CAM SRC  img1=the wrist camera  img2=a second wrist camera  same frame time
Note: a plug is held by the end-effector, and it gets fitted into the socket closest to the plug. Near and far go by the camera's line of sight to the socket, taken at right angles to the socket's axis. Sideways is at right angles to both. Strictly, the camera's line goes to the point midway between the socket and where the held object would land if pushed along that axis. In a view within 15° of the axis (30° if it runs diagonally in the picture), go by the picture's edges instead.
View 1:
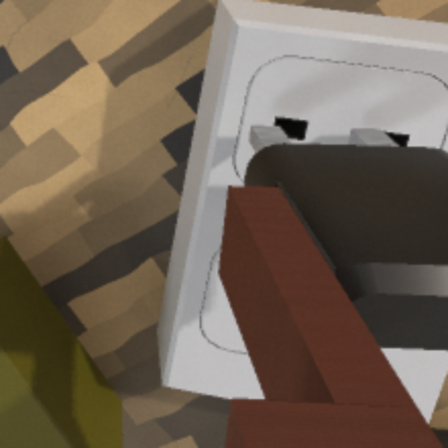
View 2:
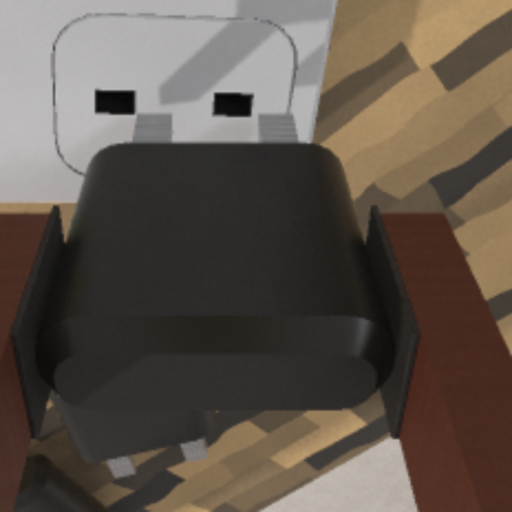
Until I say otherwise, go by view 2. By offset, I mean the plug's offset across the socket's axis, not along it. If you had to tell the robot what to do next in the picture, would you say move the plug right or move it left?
I'd say move it left.
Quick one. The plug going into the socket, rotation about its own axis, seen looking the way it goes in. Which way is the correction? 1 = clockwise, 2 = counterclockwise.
1
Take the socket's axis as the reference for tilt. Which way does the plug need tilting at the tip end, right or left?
Left
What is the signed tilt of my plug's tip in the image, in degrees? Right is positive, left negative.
5°
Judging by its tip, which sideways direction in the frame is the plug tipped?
Right
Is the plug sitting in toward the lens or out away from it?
out
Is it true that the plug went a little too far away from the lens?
Yes
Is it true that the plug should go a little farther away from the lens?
No
